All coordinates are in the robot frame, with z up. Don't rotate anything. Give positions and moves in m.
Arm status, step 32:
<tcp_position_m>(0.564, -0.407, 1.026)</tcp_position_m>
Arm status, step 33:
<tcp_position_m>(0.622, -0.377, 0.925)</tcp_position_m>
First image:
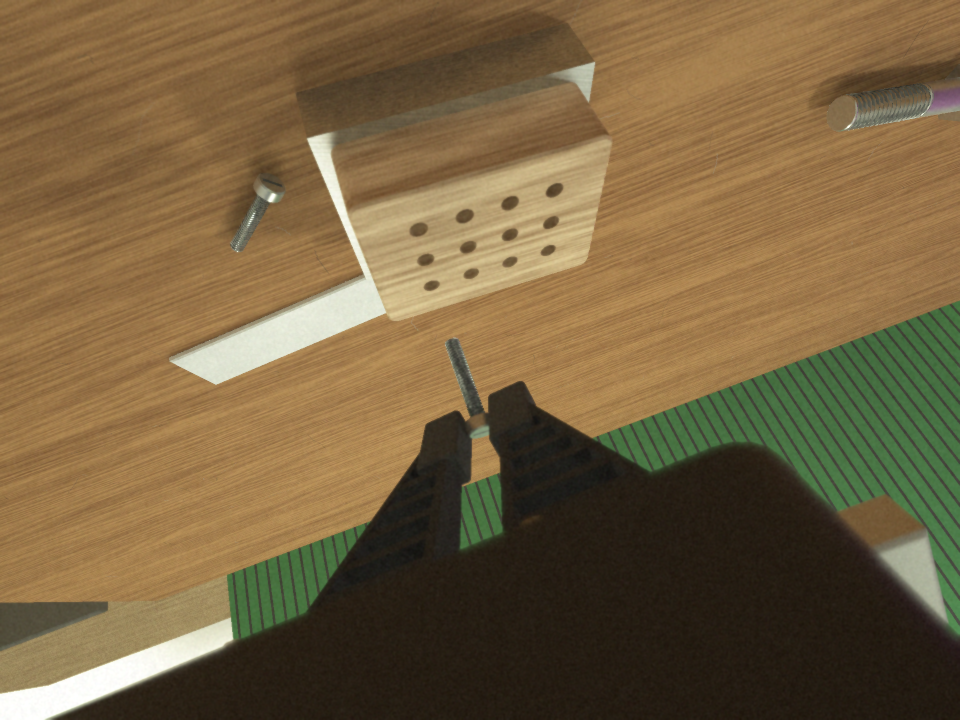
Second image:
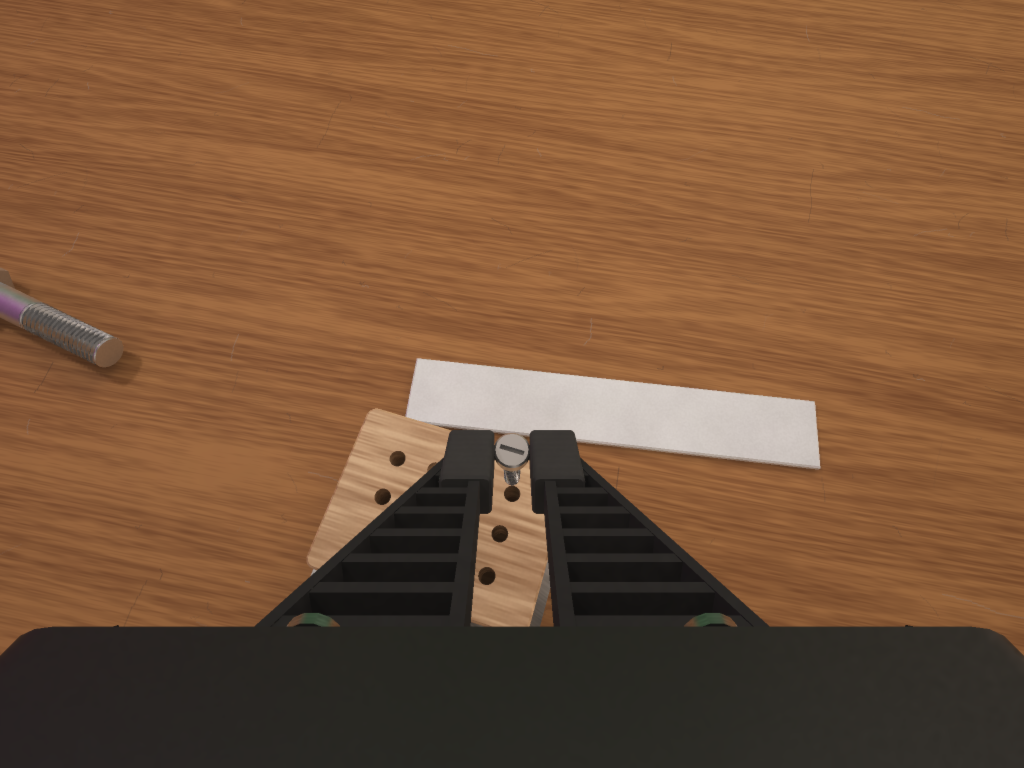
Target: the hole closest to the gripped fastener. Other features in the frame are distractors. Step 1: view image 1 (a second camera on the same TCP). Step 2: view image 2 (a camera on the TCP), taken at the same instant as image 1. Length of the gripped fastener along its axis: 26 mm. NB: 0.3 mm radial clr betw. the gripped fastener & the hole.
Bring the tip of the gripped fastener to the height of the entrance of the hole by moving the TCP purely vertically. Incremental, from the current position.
(0.000, 0.000, -0.018)
